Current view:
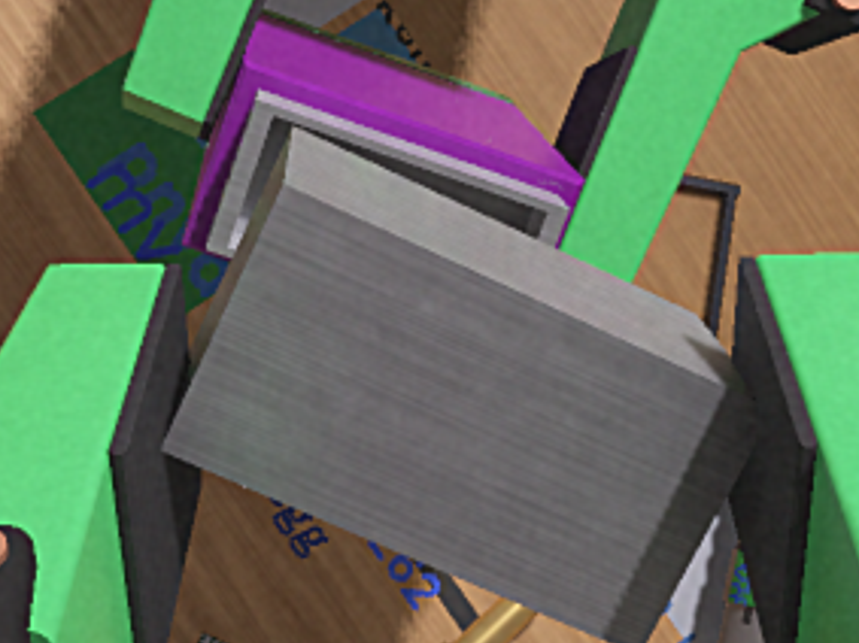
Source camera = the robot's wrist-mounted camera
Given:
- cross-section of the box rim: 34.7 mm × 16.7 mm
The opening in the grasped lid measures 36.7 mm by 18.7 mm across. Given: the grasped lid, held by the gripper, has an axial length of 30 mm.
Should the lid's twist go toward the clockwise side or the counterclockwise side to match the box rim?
counterclockwise
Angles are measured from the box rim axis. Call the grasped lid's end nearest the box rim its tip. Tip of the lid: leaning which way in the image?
Right
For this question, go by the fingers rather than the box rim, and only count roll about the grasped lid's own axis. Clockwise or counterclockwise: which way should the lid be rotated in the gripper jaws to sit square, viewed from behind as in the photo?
Counterclockwise
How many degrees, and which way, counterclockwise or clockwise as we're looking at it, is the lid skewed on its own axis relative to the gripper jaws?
27 degrees clockwise
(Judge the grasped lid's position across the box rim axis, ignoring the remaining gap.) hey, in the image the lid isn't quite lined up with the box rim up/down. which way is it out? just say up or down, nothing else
down
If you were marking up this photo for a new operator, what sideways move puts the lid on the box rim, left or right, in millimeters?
Left, 3.3 mm
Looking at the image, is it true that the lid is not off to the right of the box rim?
No
